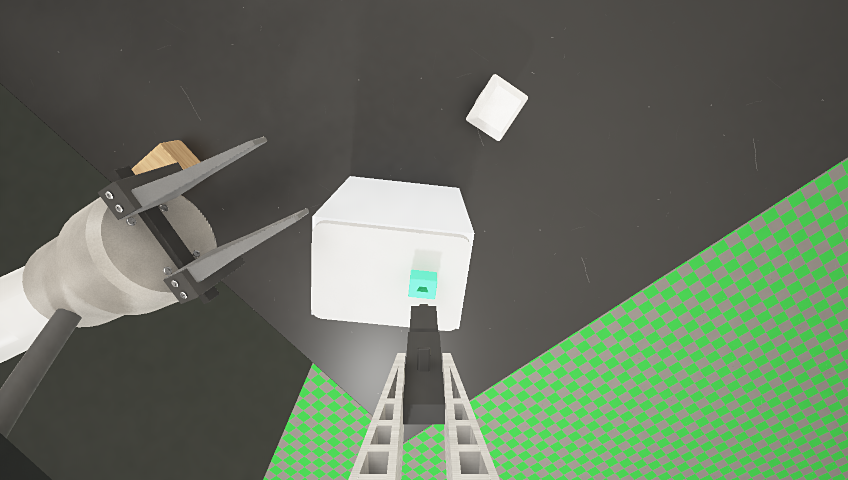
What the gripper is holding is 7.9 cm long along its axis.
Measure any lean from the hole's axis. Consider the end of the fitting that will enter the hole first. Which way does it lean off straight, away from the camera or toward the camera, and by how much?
Away from the camera, 4°
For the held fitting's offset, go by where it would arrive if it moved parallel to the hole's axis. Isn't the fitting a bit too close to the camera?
Yes
